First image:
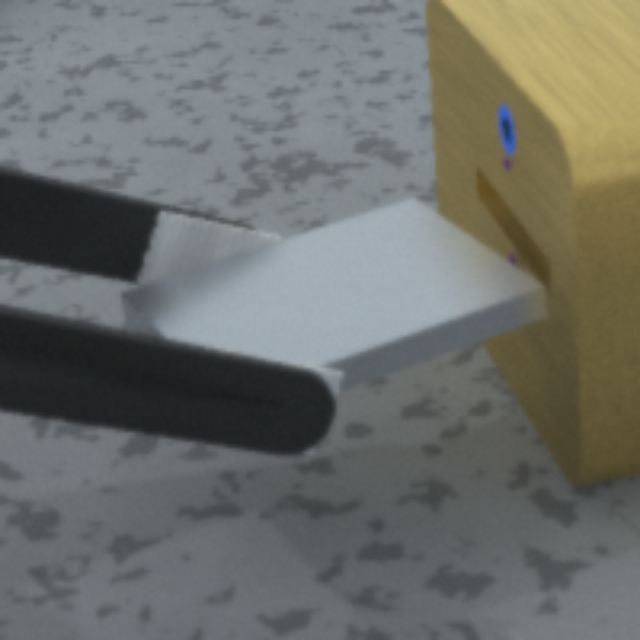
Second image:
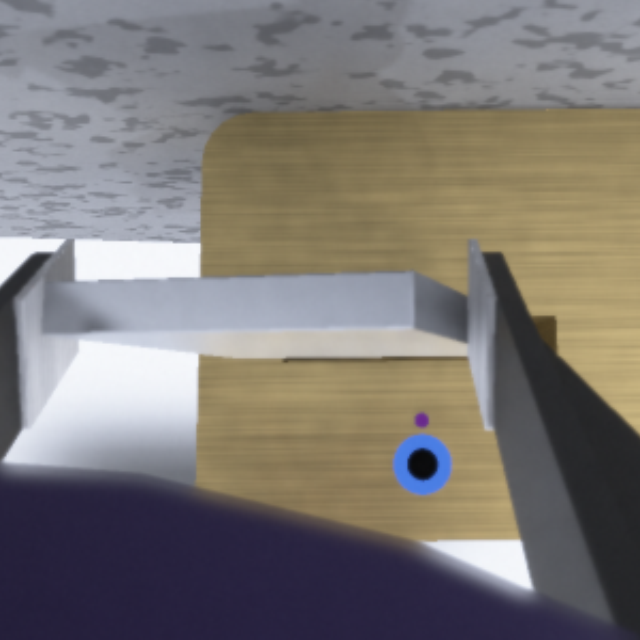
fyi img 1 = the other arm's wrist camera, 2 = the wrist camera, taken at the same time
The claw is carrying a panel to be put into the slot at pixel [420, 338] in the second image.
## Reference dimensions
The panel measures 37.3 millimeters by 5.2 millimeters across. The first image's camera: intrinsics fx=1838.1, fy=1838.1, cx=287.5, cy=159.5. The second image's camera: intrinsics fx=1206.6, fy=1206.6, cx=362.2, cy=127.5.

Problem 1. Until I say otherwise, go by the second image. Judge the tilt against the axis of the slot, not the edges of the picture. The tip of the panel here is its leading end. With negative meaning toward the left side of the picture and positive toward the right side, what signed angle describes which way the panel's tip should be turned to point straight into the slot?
-16°
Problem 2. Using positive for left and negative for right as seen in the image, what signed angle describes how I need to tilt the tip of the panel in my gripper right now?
16°
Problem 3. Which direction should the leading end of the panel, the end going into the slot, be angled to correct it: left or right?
left
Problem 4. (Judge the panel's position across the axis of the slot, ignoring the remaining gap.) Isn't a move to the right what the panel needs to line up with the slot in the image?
Yes
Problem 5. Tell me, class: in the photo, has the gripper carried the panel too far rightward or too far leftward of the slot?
It has carried it too far leftward.
